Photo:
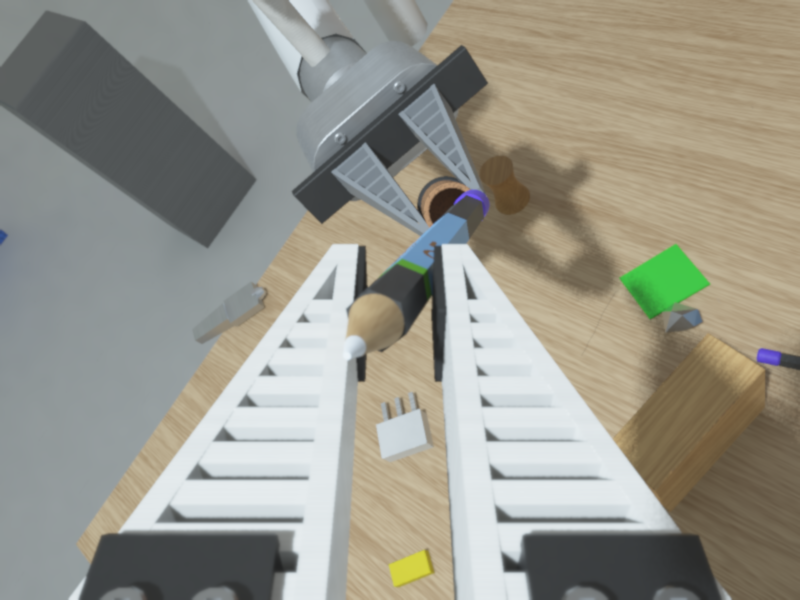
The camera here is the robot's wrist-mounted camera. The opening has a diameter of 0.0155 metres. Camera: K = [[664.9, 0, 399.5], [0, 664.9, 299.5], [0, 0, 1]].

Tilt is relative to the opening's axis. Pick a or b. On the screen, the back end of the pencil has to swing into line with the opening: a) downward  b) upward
b
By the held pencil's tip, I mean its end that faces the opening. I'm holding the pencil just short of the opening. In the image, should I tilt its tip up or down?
Down
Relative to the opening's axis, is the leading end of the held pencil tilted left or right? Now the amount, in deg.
Right, 13°
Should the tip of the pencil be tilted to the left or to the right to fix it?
The tip should be tilted to the left.
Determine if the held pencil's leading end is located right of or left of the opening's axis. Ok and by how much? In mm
Right, 4.3 mm
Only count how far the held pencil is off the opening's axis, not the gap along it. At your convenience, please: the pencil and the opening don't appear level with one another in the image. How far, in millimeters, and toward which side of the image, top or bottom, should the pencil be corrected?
Toward the bottom, 3.9 mm
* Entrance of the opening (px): [452, 211]
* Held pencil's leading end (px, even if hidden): [474, 204]
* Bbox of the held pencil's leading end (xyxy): [462, 192, 486, 216]
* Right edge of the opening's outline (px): [475, 211]
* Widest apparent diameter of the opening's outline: 46 px
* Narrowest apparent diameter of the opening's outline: 45 px
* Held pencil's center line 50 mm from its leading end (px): [447, 236]
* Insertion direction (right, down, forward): [0.00, -0.20, 0.98]
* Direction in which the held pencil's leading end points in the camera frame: [0.22, -0.28, 0.93]
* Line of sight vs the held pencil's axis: 11°
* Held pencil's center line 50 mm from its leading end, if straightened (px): [498, 218]
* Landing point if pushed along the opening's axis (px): [465, 199]
